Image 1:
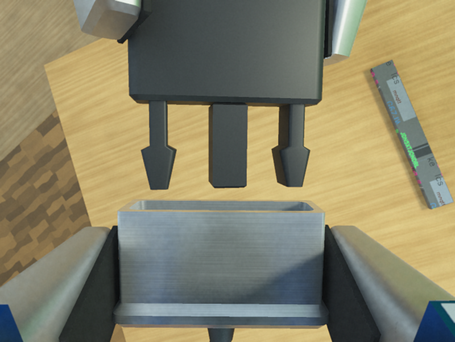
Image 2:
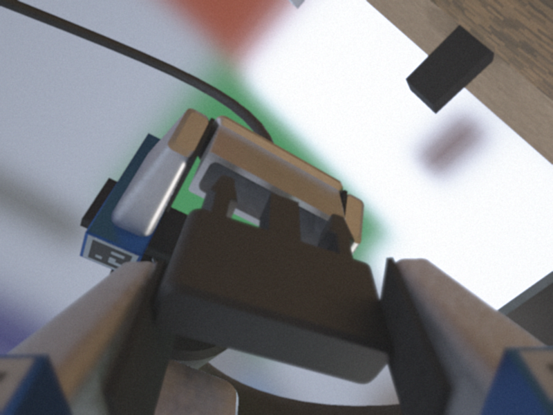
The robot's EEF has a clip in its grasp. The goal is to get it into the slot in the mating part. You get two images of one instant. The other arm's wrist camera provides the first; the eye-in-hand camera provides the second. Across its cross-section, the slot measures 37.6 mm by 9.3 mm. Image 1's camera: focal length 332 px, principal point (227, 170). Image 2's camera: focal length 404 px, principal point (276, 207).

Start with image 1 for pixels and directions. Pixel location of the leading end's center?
(226, 185)
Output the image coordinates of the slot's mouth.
(221, 205)
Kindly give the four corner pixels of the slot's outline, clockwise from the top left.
(126, 209), (139, 200), (305, 201), (316, 211)
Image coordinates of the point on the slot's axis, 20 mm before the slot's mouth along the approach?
(222, 109)
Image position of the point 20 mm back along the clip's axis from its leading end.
(227, 93)
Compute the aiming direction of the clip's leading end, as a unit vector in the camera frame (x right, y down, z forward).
[-0.01, 0.99, 0.11]
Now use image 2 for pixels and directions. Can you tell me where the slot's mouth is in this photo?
(269, 208)
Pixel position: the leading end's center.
(279, 209)
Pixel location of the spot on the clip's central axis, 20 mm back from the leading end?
(277, 260)
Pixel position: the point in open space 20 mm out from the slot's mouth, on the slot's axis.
(266, 257)
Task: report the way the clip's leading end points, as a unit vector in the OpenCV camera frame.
[0.02, -0.52, 0.85]
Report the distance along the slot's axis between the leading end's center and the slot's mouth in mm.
4 mm
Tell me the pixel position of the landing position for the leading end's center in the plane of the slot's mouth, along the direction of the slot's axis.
(279, 201)
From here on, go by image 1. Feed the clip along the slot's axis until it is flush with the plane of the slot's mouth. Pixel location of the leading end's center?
(226, 202)
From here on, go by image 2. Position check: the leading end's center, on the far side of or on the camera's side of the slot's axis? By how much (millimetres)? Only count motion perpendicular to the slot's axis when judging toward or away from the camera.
2 mm to the camera's side
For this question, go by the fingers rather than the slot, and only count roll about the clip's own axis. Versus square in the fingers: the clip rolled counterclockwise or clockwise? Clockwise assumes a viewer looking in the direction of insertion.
clockwise
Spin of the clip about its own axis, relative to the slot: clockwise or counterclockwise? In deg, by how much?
10° counterclockwise
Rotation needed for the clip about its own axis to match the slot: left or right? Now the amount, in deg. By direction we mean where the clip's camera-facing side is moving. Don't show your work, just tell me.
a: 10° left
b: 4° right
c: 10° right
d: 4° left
c
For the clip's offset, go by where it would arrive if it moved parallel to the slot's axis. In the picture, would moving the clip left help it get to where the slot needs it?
Yes
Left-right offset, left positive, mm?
-2 mm
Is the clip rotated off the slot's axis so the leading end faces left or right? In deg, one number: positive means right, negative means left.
0
